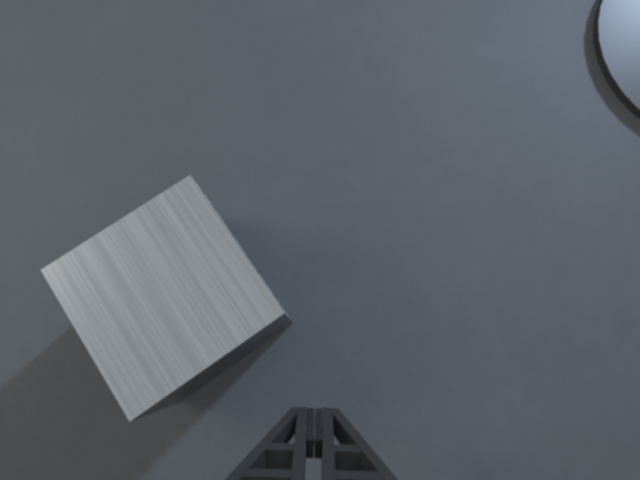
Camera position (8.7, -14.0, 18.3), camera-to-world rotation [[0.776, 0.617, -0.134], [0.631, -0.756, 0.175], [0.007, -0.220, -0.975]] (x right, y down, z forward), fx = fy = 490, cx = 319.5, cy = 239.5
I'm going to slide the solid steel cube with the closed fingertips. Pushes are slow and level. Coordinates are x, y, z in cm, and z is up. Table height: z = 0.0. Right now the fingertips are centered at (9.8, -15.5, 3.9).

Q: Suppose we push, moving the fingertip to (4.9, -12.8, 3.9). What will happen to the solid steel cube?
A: It slides, and turns counterclockwise by about 40° (seen from above).
